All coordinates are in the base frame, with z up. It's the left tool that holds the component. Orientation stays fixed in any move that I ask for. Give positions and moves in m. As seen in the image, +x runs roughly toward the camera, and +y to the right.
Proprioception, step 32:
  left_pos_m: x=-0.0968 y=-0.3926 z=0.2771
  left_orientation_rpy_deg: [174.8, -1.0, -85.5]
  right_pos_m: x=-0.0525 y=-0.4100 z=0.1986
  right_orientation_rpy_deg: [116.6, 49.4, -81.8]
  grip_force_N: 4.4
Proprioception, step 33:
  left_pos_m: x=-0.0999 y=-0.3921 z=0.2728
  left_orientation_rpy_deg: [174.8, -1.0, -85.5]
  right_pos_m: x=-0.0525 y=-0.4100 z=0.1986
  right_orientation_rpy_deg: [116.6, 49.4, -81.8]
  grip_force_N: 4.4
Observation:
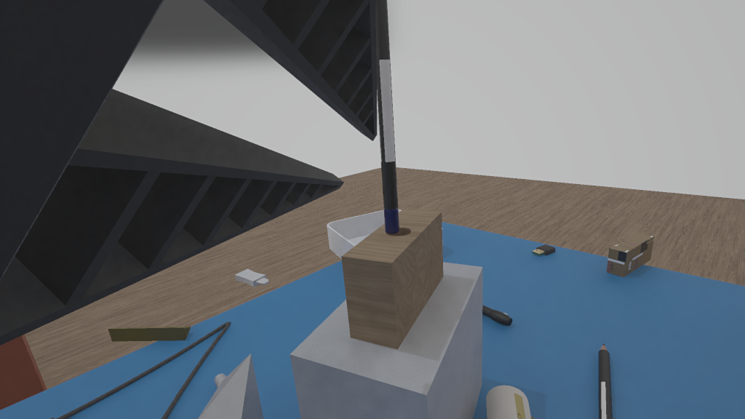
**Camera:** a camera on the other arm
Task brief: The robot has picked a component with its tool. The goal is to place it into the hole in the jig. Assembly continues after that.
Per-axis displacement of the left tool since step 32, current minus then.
x=-0.0031 y=0.0005 z=-0.0043
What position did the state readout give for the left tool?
x=-0.0999 y=-0.3921 z=0.2728
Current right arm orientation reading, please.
[116.6, 49.4, -81.8]
